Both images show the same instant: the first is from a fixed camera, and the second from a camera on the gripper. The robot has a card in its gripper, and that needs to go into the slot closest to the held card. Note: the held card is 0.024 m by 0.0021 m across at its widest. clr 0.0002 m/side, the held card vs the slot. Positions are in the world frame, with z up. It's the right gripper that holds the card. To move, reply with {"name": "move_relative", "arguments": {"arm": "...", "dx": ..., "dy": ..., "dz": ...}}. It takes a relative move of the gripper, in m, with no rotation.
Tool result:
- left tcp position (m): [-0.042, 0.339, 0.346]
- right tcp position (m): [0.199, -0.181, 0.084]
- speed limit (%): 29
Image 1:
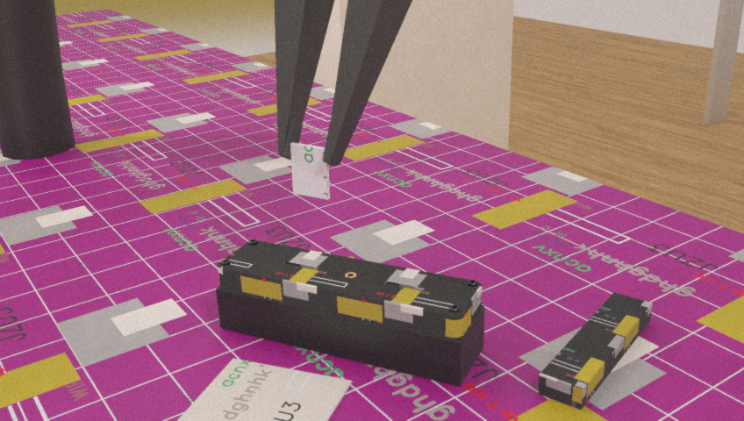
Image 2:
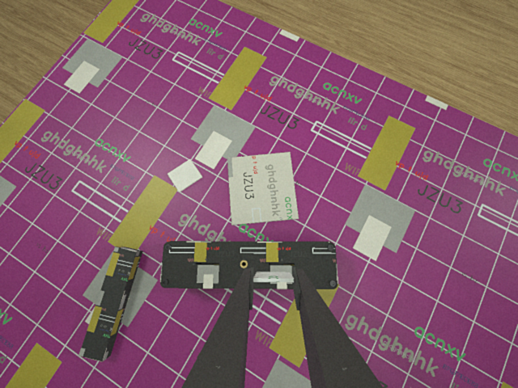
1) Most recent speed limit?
29%
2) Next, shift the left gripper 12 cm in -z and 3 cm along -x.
{"name": "move_relative", "arguments": {"arm": "left", "dx": -0.030, "dy": 0.000, "dz": -0.120}}
